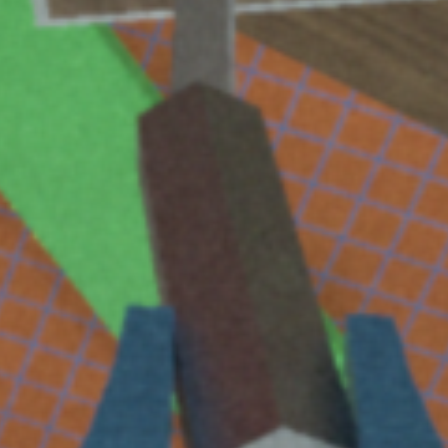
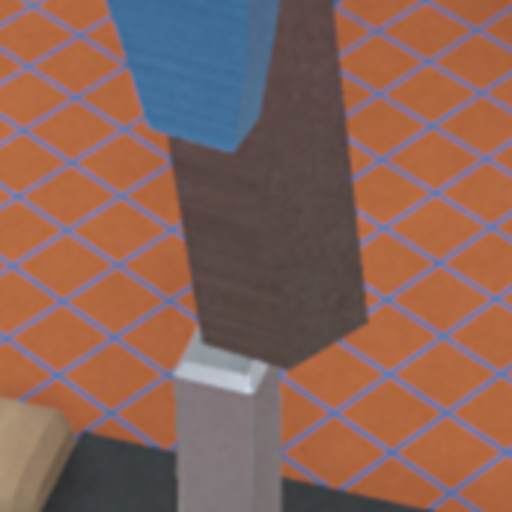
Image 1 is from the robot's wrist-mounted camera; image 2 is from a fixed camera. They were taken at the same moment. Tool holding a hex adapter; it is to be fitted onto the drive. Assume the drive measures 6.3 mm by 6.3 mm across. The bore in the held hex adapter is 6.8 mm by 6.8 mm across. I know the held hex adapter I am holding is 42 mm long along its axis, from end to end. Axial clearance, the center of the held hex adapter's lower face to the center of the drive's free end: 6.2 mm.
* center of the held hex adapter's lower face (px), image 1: [197, 139]
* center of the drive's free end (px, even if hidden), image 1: [203, 137]
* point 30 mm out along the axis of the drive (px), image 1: [199, 357]
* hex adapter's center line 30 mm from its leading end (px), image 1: [253, 376]
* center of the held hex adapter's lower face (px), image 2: [281, 299]
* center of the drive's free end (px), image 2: [227, 348]
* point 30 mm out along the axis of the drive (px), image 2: [220, 28]
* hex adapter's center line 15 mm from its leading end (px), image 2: [261, 161]
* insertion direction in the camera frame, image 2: [0.07, 0.74, 0.67]
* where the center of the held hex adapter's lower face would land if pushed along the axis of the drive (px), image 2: [281, 361]
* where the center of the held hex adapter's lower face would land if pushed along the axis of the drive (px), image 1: [198, 101]

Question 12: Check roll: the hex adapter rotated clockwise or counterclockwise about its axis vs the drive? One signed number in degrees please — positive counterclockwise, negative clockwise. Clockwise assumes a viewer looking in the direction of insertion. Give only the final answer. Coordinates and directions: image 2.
-6.3

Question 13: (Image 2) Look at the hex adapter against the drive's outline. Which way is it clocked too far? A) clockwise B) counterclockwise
A

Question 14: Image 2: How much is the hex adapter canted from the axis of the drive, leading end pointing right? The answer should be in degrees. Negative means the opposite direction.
4.8

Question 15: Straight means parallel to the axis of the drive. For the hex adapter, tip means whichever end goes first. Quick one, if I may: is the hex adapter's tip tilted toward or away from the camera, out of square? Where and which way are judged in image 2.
Away

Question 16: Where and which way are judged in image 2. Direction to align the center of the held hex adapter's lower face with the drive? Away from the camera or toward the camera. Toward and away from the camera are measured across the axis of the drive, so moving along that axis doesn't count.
away

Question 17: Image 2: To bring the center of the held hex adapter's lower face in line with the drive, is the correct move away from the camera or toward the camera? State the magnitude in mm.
away, 1.5 mm
